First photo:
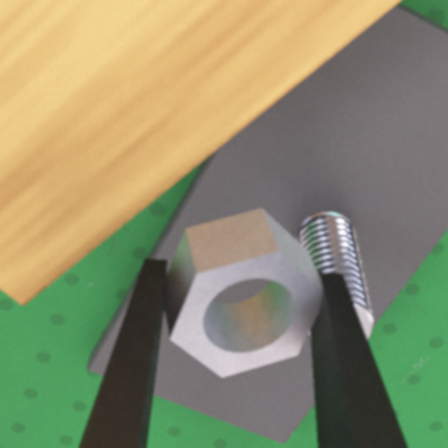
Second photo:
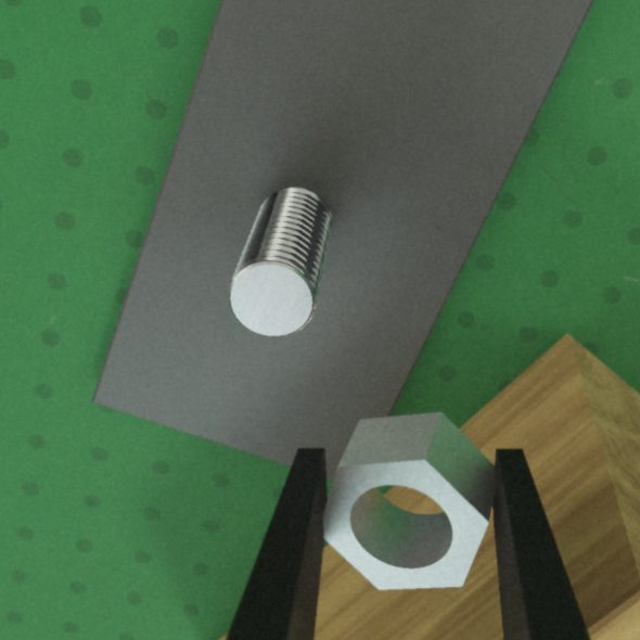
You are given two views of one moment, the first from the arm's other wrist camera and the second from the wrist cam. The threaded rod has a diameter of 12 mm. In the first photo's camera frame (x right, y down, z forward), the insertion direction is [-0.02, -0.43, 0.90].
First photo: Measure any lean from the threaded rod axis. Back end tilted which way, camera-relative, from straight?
Away from the camera.
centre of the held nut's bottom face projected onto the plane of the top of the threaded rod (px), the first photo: (235, 223)
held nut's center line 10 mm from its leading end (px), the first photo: (249, 315)
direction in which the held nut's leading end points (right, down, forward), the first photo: [-0.23, -0.44, 0.87]
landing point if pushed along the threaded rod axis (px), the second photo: (418, 423)

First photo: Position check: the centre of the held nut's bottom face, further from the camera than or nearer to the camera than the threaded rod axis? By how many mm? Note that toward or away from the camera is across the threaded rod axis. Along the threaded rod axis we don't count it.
nearer, 23.1 mm
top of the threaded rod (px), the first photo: (340, 329)
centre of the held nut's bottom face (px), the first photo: (234, 268)

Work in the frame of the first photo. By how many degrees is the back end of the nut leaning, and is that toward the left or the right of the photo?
12°, toward the right.

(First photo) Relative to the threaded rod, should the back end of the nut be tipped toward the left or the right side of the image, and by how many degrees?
Toward the left side, 12 degrees
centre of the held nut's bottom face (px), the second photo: (418, 475)
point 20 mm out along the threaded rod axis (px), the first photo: (354, 422)
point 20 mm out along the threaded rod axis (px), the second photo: (246, 384)
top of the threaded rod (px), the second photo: (271, 300)
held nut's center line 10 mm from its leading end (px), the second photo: (401, 526)
